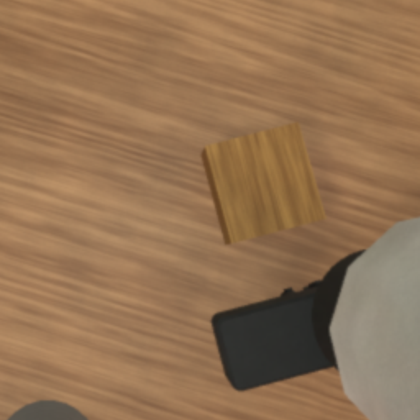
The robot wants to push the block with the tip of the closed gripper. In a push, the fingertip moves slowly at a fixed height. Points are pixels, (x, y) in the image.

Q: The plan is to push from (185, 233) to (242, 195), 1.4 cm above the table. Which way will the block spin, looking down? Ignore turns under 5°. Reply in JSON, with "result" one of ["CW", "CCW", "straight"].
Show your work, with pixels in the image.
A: In the image, it goes mostly right.
The center of mass is at (260, 185).
The push's line passes through the center of mass.
Pushing right, through the center of mass, slides it with almost no turn.
Answer: {"result": "straight"}
